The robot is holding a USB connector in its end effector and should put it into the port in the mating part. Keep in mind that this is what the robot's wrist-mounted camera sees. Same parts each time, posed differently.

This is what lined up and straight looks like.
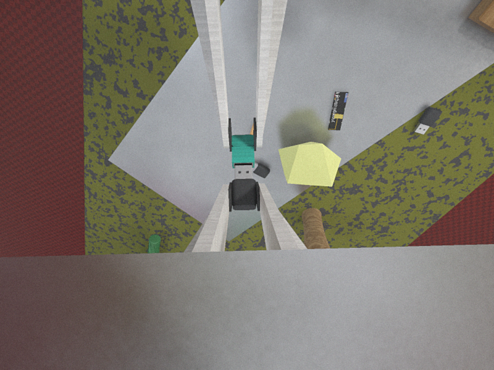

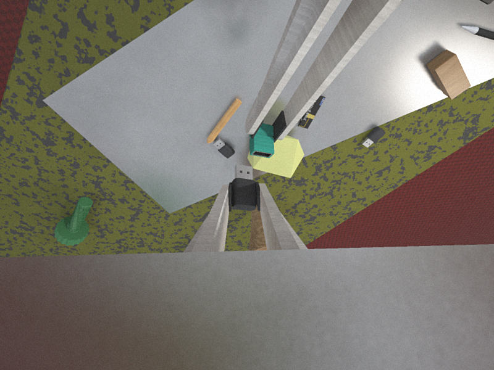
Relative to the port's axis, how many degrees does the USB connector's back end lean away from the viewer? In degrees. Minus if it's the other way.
-6
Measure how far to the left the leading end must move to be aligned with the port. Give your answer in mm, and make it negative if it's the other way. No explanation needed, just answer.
-13.5
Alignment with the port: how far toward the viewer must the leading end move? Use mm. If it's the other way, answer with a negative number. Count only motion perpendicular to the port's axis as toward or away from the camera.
-0.9
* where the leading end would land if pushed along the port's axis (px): x=243, y=154

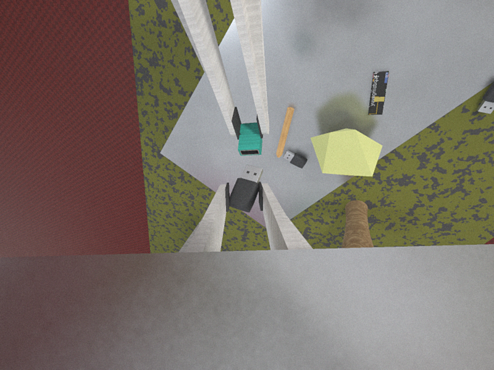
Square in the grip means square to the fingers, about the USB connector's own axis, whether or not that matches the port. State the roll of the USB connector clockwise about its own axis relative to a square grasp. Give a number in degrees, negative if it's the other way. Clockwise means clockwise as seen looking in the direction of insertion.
-12
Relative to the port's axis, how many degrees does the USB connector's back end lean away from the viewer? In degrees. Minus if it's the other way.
+5
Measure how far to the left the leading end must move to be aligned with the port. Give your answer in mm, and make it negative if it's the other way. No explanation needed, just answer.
+4.7
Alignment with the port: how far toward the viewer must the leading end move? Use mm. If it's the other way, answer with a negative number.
-2.0
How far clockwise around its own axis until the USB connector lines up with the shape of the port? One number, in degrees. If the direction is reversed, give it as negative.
-2
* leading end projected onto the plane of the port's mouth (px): x=256, y=151

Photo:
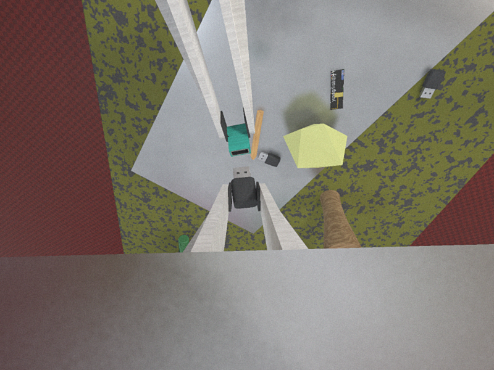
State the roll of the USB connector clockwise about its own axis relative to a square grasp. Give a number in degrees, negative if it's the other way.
-1
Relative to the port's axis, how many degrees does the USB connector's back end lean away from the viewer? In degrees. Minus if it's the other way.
-12
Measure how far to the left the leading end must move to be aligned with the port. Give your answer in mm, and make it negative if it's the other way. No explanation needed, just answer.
-0.5
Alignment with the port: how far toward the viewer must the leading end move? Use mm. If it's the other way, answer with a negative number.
-4.1
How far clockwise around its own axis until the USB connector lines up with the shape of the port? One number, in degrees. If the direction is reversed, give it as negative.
-9
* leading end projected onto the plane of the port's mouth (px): x=239, y=149

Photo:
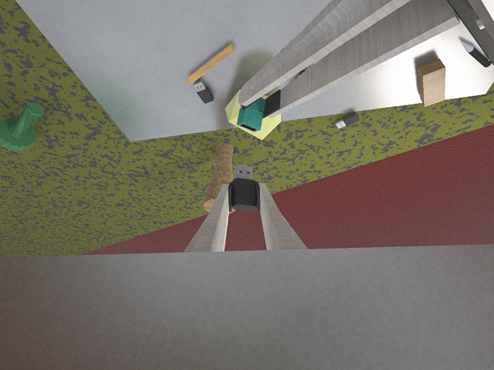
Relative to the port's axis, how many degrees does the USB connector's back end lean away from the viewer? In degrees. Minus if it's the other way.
-20
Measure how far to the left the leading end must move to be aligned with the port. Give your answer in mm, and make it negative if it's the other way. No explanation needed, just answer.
+1.5
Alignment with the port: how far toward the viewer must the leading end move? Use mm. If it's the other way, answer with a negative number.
-0.5
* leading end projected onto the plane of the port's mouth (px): x=250, y=127

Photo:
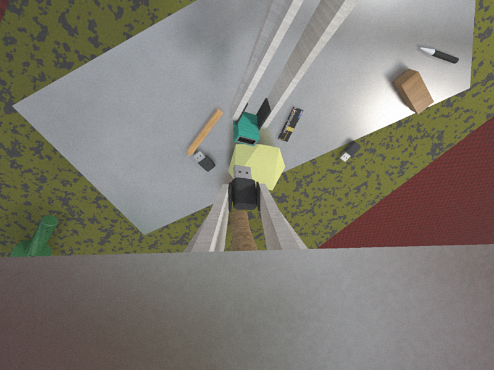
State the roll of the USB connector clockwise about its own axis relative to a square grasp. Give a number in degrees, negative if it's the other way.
+22
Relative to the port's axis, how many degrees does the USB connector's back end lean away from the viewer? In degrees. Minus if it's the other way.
-2
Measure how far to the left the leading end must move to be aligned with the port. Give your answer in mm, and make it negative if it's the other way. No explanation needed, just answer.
-4.7
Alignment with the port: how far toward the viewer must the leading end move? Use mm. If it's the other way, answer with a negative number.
+10.9
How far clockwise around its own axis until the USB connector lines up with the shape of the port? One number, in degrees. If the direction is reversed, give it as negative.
+4
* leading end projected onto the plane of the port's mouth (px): x=240, y=150

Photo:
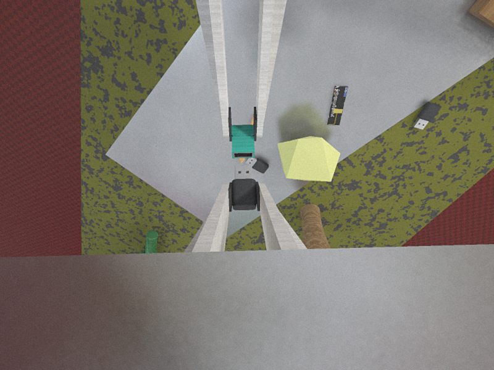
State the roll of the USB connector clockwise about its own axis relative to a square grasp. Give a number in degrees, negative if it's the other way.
0
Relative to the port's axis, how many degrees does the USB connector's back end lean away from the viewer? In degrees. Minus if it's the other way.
0
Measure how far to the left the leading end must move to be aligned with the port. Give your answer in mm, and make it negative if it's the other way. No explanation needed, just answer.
-0.1
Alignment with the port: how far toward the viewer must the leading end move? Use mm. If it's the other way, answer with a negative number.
+5.1
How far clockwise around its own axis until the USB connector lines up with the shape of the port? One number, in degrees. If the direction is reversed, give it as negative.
+1
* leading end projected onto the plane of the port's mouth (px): x=243, y=158

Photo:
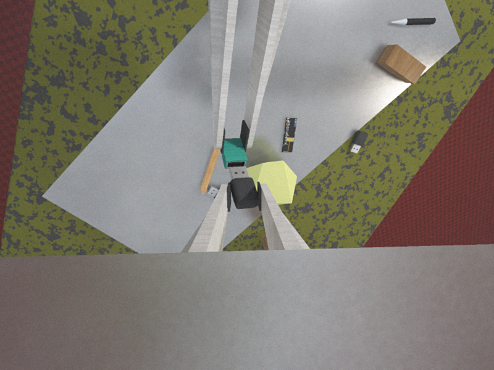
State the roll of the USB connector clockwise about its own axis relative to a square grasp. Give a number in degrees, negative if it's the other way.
+11
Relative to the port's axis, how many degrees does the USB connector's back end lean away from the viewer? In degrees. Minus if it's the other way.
0
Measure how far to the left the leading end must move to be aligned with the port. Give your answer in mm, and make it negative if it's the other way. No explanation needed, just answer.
+0.1
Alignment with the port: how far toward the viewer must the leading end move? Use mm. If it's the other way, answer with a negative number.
0.0
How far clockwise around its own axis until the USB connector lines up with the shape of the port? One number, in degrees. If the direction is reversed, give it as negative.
0
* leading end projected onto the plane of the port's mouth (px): x=236, y=164
